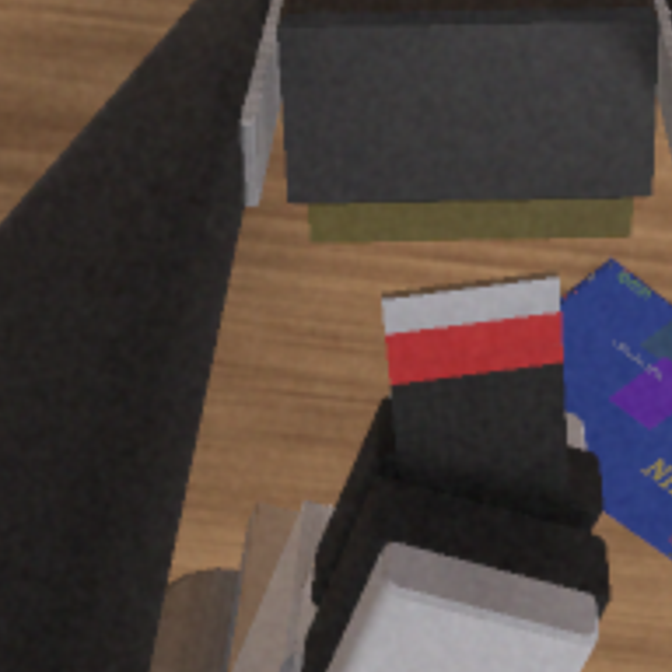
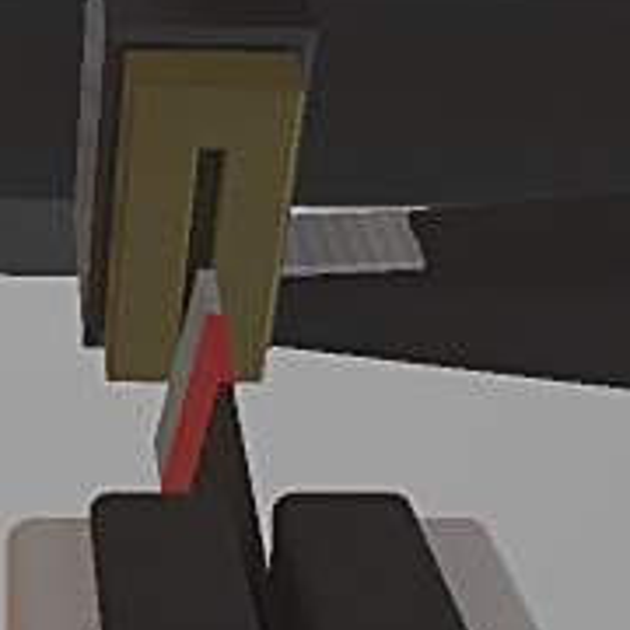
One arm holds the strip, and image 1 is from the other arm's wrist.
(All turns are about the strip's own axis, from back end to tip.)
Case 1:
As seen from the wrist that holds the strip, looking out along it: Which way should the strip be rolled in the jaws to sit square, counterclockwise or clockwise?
counterclockwise
